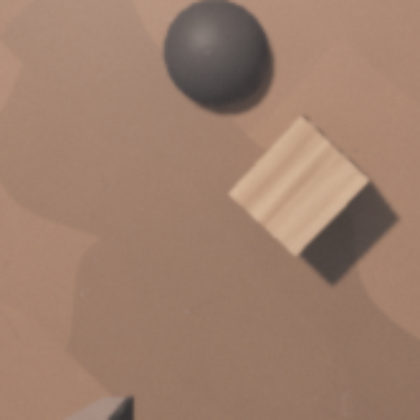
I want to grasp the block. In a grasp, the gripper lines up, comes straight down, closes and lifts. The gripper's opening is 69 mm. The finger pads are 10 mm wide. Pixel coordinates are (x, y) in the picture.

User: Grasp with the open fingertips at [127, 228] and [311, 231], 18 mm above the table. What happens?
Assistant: A finger hits the block on the way in.
